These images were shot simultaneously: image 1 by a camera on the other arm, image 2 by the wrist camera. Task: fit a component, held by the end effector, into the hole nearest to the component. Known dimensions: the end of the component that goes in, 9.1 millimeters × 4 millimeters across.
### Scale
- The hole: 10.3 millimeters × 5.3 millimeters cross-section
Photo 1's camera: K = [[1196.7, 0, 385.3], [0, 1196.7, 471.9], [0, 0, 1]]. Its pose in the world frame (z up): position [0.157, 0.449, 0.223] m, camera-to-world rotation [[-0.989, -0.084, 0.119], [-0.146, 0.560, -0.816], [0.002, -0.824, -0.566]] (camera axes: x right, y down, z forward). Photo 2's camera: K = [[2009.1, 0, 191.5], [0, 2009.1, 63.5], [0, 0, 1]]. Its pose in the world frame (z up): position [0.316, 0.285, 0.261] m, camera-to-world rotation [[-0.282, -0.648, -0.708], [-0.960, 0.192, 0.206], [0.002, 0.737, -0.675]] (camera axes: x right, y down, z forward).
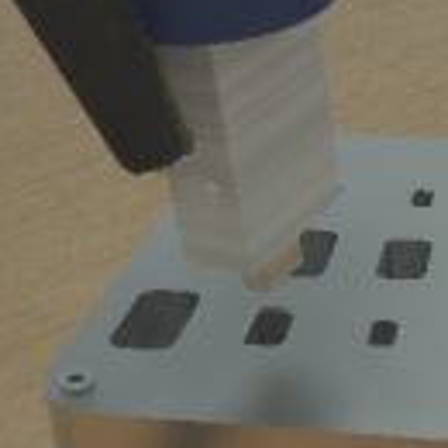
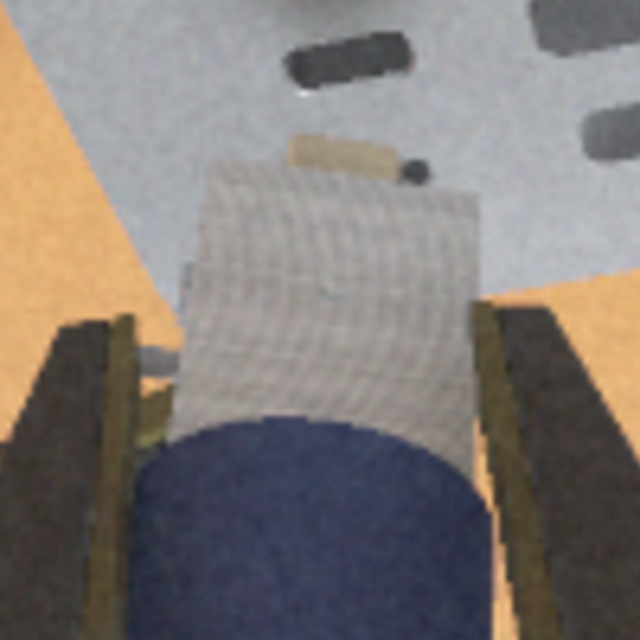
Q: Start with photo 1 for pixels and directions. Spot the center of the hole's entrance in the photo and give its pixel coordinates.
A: (268, 325)

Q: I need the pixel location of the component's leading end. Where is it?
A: (274, 274)

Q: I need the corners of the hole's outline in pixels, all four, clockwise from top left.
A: (257, 307), (295, 310), (279, 345), (240, 342)

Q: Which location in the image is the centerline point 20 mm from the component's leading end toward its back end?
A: (249, 129)

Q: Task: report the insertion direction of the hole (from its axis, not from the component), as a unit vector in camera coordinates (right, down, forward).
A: [0.00, 0.82, 0.57]

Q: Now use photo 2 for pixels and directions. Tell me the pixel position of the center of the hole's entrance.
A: (348, 64)

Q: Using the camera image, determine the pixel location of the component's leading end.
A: (342, 154)

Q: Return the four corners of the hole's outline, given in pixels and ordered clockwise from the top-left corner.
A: (280, 56), (401, 30), (415, 72), (296, 96)

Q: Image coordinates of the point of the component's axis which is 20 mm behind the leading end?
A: (325, 351)

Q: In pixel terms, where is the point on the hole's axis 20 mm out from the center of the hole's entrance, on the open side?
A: (362, 256)

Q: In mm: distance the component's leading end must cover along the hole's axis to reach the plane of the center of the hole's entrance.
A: 8.2 mm

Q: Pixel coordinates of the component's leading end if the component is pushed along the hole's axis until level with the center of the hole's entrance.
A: (337, 79)

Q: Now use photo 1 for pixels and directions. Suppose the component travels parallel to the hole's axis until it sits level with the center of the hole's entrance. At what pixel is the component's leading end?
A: (277, 331)

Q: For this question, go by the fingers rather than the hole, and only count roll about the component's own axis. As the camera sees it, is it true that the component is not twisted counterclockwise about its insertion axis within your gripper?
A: Yes

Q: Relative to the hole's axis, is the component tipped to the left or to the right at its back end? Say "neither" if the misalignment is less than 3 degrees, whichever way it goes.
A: Left

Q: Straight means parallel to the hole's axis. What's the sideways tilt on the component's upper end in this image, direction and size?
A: Left, 6°

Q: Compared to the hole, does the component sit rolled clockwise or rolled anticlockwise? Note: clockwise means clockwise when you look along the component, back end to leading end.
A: Clockwise

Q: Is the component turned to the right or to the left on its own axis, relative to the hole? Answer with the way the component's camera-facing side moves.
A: Left

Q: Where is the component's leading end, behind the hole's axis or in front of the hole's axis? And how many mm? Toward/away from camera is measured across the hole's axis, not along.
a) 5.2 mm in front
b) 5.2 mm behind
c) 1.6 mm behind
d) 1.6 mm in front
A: d

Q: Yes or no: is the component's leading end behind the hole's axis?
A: No

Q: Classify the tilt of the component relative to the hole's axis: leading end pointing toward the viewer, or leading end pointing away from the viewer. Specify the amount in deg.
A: 4 degrees away

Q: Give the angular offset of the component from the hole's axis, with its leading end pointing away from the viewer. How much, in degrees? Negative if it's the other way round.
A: 4

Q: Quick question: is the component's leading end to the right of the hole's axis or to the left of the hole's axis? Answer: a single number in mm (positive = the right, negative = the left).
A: 1.2

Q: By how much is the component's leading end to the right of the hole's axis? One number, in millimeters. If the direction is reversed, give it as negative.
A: 1.2
